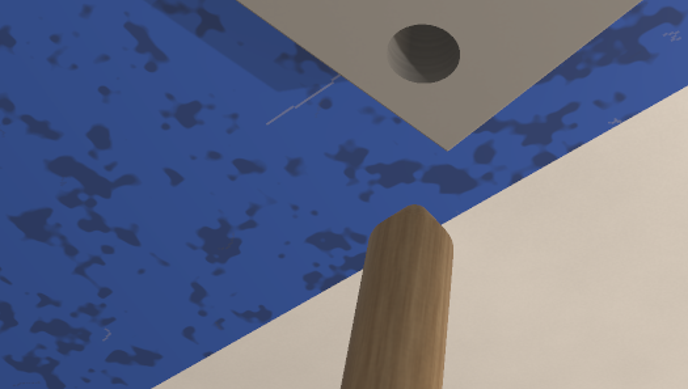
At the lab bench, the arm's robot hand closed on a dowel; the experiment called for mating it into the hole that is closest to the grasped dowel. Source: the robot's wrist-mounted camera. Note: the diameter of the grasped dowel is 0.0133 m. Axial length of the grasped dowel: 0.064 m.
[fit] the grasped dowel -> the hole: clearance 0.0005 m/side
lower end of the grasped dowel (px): [415, 215]
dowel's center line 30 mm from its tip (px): [396, 354]
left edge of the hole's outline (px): [386, 52]
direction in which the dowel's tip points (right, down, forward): [0.06, -0.52, 0.85]
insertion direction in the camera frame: [0.02, -0.61, 0.79]
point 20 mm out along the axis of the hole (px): [419, 121]
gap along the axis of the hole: 44 mm
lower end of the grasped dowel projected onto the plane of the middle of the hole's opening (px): [425, 53]
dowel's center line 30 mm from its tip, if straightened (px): [406, 371]

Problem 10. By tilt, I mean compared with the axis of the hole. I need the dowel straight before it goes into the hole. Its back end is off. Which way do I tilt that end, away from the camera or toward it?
Away from the camera.

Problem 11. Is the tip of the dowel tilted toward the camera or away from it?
away

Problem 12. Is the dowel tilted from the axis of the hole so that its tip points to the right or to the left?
right

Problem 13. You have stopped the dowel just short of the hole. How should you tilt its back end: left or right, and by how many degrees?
Right, 3°
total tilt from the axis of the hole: 7 deg
